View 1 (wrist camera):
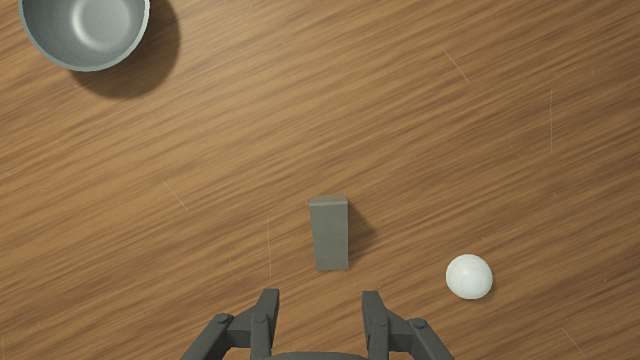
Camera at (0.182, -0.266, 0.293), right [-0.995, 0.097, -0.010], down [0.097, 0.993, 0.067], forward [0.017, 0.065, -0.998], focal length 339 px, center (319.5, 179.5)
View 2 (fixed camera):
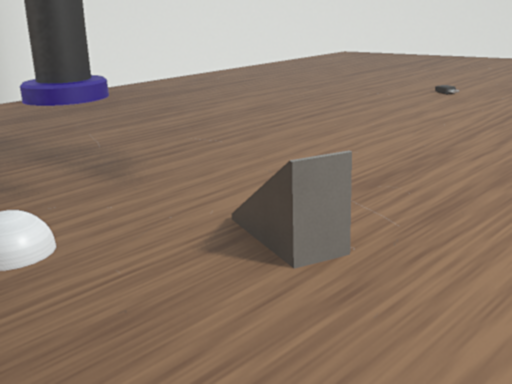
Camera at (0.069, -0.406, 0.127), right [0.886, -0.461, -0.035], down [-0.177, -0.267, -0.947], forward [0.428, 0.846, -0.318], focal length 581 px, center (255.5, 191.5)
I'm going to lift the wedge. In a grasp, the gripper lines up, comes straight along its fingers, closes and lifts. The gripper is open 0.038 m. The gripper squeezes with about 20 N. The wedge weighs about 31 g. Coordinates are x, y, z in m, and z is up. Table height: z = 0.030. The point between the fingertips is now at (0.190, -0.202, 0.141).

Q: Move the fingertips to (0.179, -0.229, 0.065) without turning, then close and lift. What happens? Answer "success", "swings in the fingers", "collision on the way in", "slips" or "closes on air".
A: success
